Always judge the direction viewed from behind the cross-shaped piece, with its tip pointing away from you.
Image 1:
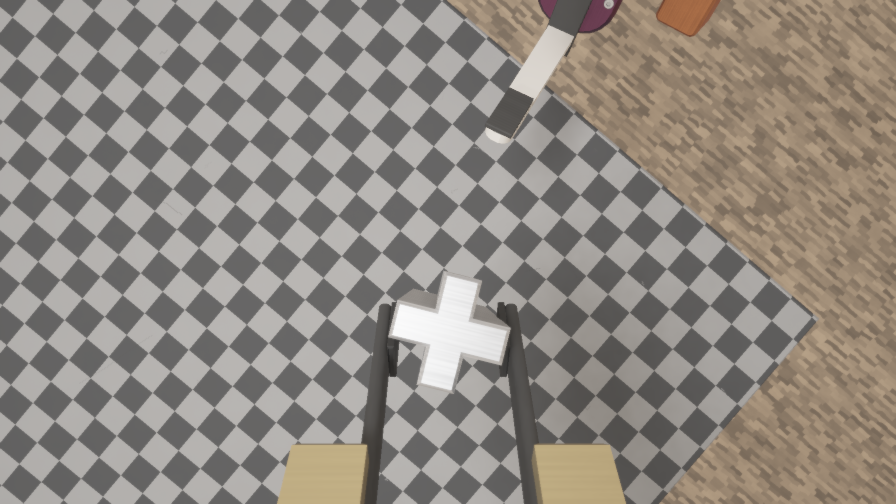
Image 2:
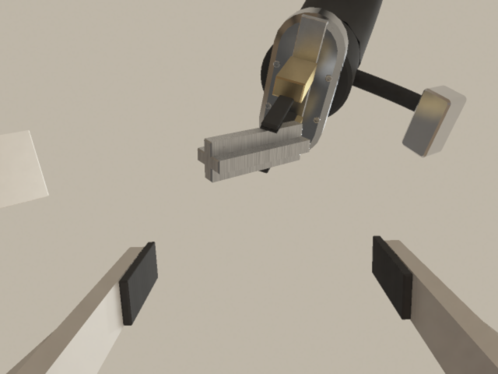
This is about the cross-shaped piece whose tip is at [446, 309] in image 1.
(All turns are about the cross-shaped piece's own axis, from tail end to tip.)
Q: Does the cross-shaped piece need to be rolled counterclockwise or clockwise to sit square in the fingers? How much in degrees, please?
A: 14° counterclockwise
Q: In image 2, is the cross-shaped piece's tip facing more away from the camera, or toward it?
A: Toward
